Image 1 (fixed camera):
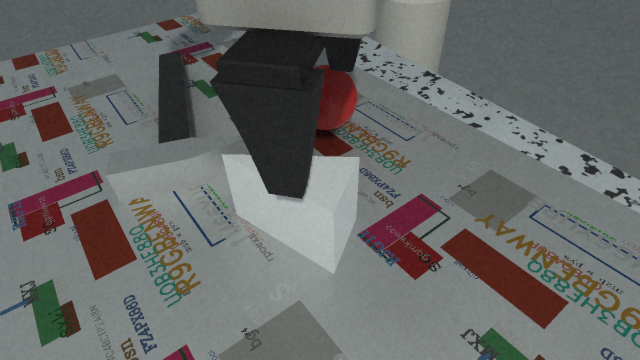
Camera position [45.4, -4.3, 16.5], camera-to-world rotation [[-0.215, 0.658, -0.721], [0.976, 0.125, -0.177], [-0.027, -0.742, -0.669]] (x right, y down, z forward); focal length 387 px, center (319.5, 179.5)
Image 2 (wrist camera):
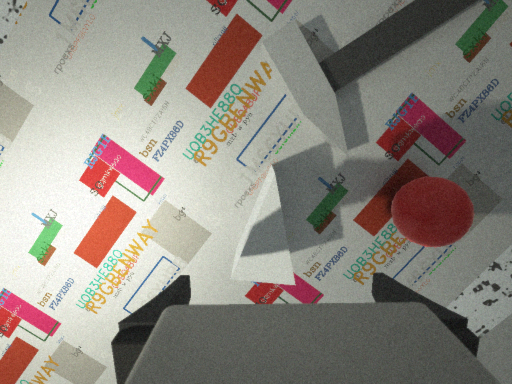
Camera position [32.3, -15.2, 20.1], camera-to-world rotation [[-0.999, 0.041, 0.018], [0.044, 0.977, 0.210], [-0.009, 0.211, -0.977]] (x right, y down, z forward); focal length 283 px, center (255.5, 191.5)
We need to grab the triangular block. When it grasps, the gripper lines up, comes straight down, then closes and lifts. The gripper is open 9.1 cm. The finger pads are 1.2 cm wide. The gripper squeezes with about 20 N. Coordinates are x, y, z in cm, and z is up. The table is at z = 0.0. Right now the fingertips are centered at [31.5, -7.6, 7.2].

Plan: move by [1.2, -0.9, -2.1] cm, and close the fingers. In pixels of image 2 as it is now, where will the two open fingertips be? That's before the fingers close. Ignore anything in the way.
[177, 251] and [337, 249]

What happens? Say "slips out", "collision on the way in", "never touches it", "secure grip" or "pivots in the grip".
never touches it

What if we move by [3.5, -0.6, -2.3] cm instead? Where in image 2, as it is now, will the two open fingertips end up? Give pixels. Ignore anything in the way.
[138, 257] and [295, 254]

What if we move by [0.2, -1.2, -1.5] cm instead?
[190, 250] and [357, 247]
